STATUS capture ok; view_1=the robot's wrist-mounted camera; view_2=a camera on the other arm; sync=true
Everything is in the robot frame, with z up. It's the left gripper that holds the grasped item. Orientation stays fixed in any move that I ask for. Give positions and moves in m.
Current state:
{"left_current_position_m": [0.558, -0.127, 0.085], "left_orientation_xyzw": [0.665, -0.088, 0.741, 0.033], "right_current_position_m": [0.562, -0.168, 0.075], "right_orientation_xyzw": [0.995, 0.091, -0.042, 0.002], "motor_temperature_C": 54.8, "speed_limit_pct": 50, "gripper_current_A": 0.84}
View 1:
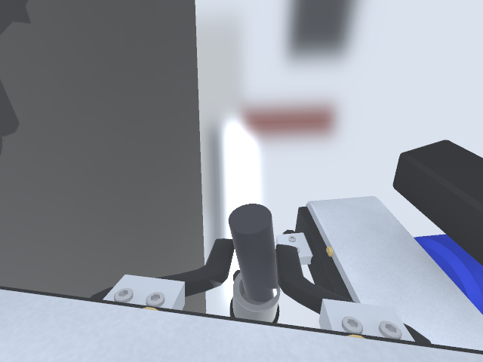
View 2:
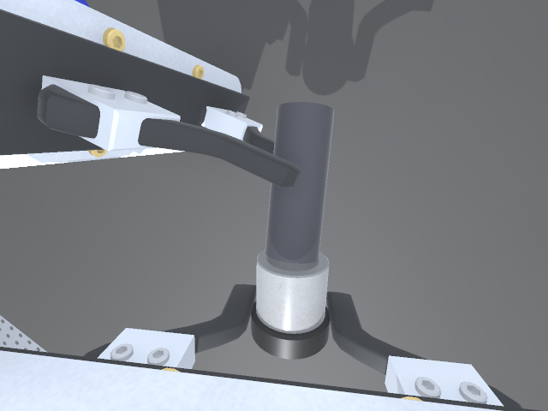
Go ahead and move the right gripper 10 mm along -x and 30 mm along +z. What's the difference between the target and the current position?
[-0.010, 0.000, 0.030]
